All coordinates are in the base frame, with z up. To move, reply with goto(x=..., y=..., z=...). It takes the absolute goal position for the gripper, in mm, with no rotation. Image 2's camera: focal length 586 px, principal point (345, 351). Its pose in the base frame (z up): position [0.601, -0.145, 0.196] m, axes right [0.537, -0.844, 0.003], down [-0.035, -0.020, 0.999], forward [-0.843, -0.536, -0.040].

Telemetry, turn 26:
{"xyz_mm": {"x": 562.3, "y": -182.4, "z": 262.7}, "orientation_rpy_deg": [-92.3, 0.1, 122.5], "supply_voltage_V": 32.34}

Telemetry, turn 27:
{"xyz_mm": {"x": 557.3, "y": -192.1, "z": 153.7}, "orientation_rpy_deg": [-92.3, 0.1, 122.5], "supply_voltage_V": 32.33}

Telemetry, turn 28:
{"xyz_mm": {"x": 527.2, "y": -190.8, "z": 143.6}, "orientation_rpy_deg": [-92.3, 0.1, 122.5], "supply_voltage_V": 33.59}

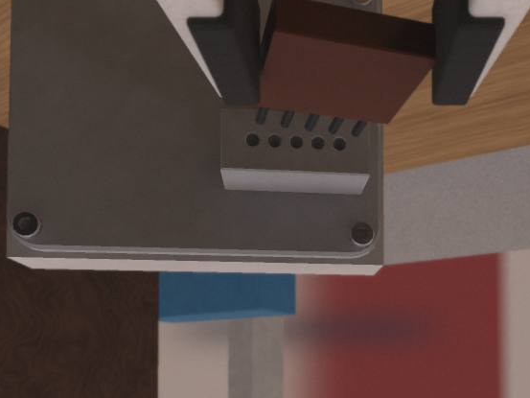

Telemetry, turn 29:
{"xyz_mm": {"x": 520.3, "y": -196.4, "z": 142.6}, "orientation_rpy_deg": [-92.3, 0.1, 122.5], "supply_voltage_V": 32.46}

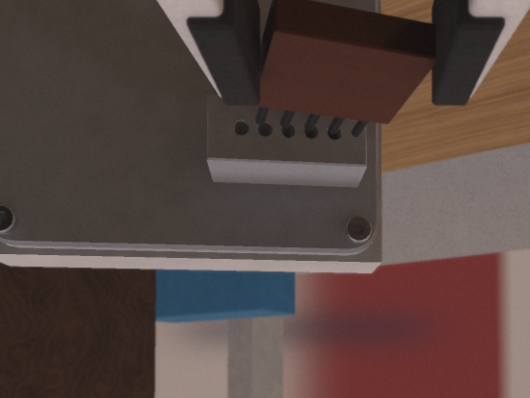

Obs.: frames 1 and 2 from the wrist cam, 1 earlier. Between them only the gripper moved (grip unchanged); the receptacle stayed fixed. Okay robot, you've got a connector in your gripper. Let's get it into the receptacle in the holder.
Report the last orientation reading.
[-92.3, 0.1, 122.5]
